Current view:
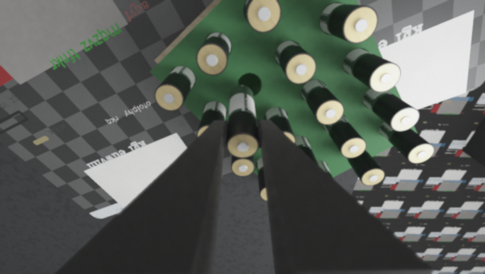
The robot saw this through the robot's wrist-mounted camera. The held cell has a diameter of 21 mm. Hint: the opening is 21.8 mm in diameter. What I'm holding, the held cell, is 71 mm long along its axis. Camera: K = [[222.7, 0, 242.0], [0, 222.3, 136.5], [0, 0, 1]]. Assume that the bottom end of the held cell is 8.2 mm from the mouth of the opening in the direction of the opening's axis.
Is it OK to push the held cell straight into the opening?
No. Swing the held cell's rear end 5 deg toward the viewer, pivoting on its tip. Shift the held cell 7.7 mm to the right and 6.5 mm toward the viewer. Then guide it straight in.
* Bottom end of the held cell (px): (241, 96)
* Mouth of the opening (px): (249, 85)
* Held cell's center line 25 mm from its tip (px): (241, 110)
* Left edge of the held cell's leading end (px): (229, 96)
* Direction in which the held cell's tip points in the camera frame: [-0.02, -0.61, 0.79]
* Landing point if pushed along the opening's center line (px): (241, 92)
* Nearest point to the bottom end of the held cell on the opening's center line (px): (249, 88)
